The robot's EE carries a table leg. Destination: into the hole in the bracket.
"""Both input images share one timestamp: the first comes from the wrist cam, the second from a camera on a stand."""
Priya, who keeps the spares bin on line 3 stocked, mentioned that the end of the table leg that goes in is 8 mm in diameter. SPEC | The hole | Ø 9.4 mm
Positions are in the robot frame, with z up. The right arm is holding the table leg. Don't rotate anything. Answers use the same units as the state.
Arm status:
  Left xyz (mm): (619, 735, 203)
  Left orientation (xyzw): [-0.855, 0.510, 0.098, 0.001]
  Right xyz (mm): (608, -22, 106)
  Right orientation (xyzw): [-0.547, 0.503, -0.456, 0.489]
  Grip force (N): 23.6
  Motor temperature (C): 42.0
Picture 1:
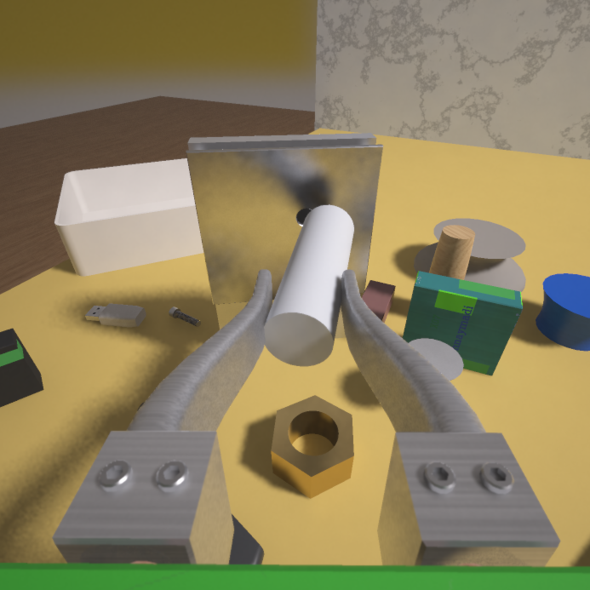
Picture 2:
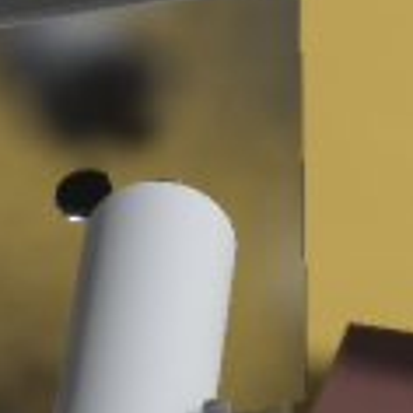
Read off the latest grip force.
23.6 N

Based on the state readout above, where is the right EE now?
(608, -22, 106)
